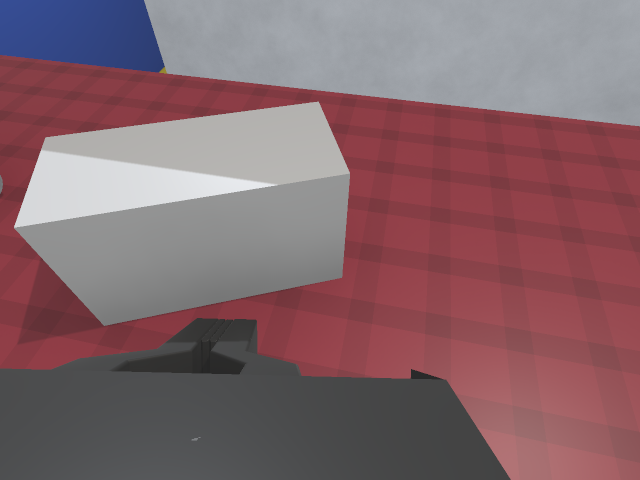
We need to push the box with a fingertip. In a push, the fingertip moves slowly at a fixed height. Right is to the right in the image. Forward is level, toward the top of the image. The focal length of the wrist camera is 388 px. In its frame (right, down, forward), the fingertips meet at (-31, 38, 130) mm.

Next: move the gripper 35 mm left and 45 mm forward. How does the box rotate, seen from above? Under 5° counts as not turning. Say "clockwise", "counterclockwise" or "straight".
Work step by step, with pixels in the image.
The push goes from (226, 352) to (157, 247).
In the image, it goes mostly up.
The center of mass is at (209, 215). Projected to the push's height, it's at (215, 233).
The push's line passes left of the center of mass.
Pushing up, left of the center of mass, turns it clockwise.
Answer: clockwise
